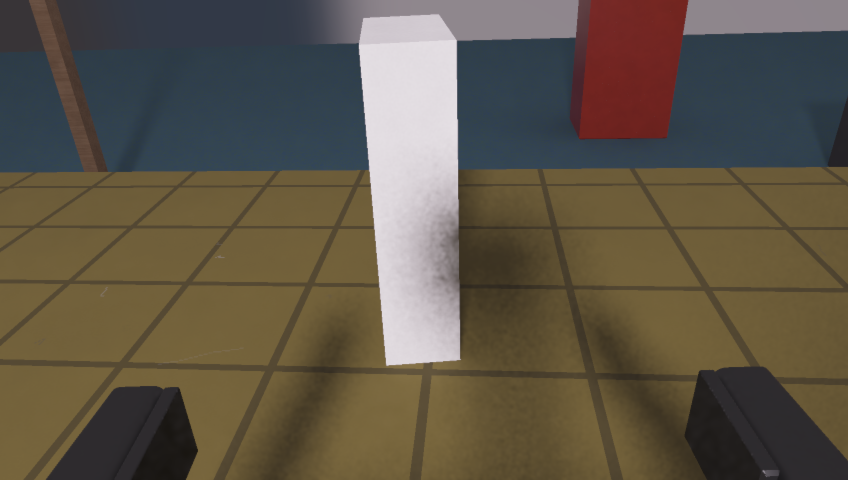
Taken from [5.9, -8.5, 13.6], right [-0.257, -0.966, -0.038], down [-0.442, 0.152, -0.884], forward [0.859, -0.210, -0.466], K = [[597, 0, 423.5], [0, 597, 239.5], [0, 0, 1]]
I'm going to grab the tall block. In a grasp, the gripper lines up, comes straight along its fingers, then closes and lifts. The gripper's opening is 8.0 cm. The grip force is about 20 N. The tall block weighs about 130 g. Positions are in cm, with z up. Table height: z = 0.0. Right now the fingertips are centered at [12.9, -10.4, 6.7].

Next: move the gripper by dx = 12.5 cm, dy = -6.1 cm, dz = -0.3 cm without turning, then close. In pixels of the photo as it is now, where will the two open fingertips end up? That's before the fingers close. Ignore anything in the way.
[393, 149] and [613, 141]

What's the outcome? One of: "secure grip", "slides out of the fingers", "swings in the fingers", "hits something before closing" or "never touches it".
hits something before closing
